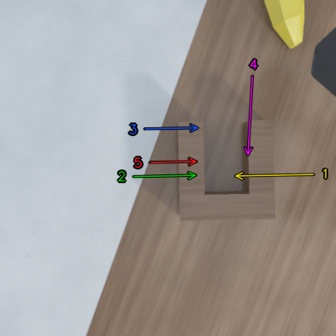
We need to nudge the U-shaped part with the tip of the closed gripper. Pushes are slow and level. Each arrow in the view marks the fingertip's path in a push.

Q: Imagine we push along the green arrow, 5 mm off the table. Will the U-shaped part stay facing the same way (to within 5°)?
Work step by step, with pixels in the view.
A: The push goes from (133, 176) to (195, 175).
In the view, it goes mostly right.
The center of mass is at (225, 176).
The push's line passes through the center of mass.
Pushing right, through the center of mass, slides it with almost no turn.
Answer: Yes
